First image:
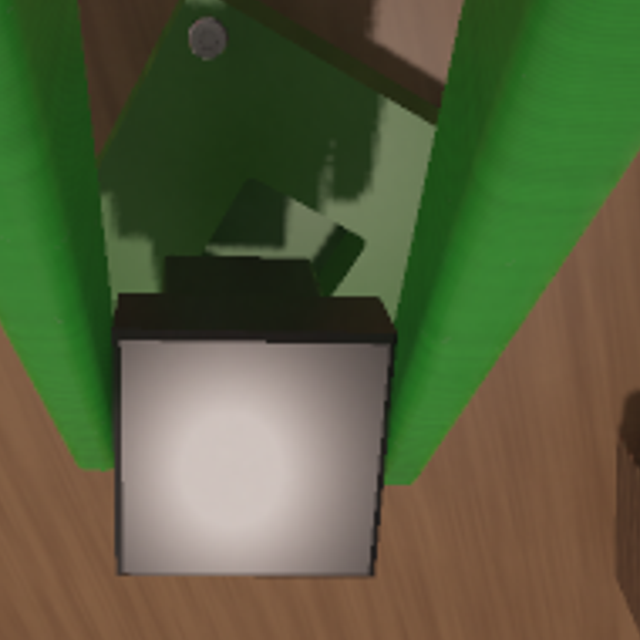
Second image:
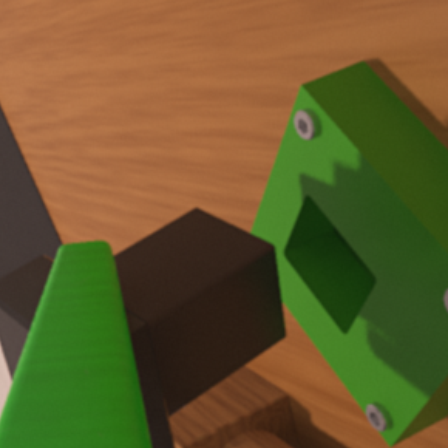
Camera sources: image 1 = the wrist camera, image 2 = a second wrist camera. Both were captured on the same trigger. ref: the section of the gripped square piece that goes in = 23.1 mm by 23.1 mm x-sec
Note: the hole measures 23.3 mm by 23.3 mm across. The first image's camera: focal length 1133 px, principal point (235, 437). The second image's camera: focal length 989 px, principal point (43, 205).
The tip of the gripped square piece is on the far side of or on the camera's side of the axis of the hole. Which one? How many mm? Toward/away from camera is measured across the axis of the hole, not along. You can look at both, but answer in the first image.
Far side, 1.7 mm

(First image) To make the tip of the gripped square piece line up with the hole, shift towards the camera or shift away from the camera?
Towards

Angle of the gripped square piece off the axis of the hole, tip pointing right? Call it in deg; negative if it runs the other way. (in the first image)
-3

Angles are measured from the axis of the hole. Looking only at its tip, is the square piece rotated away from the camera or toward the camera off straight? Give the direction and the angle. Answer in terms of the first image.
Away from the camera, 8°

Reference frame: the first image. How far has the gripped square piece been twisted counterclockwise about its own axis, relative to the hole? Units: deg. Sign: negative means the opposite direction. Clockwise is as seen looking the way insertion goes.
28

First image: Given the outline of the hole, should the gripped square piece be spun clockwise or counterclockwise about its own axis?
Clockwise
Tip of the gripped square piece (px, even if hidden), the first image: (235, 326)
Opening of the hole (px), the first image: (274, 265)
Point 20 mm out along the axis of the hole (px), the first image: (277, 319)
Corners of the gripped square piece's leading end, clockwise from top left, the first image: (166, 258), (307, 261), (299, 391), (166, 389)
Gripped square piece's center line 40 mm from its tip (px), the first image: (247, 433)
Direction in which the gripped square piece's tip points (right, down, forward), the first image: [-0.04, -0.42, 0.91]
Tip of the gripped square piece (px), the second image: (242, 269)
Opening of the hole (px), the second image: (326, 265)
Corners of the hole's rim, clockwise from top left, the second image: (306, 192), (378, 279), (345, 337), (282, 253)
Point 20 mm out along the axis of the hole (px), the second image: (246, 302)
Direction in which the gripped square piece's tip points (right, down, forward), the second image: [0.81, -0.44, 0.38]
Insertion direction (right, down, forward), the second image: [0.89, -0.36, 0.28]
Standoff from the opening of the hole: 18.7 mm
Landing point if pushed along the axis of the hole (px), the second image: (318, 235)
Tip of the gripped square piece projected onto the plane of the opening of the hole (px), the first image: (235, 275)

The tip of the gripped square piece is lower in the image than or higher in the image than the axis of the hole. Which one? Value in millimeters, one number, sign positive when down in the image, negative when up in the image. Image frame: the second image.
-6.3
